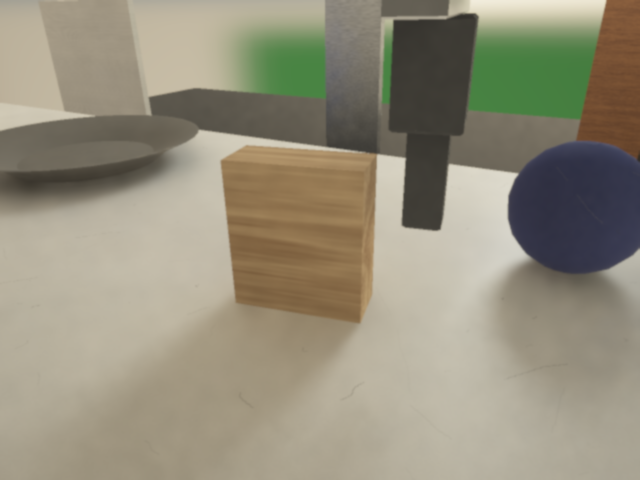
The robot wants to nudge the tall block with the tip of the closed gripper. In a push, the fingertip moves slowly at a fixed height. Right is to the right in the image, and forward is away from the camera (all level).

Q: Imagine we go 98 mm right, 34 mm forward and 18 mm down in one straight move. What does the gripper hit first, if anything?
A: The ball
